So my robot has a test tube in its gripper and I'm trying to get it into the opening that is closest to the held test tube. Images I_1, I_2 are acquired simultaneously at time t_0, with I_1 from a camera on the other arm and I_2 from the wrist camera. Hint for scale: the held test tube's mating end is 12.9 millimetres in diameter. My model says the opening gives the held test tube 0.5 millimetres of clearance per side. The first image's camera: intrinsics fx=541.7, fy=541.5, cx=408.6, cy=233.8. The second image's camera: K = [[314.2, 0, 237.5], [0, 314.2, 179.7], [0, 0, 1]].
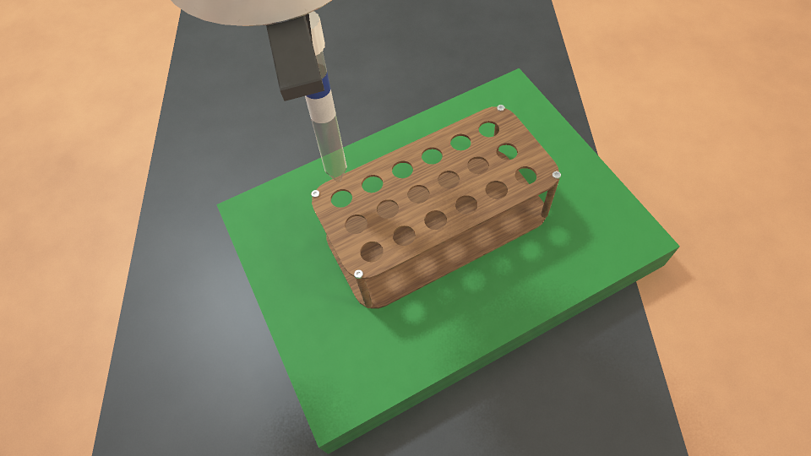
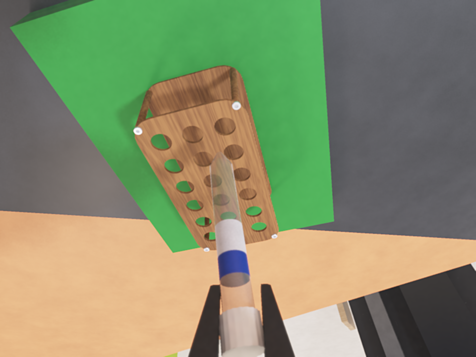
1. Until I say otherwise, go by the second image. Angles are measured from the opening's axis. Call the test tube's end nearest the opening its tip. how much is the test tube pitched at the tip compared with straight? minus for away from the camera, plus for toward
+2°
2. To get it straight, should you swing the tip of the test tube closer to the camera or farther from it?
farther
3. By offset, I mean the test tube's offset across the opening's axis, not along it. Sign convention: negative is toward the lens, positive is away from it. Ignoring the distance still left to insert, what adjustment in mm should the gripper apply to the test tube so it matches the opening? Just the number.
-1.9
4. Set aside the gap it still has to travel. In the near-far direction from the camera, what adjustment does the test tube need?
Move it nearer the camera.
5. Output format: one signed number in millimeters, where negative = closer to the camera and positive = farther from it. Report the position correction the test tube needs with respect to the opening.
-1.9
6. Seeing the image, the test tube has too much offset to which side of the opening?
The left
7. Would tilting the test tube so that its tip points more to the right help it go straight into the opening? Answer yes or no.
yes
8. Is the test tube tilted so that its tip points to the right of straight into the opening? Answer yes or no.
no
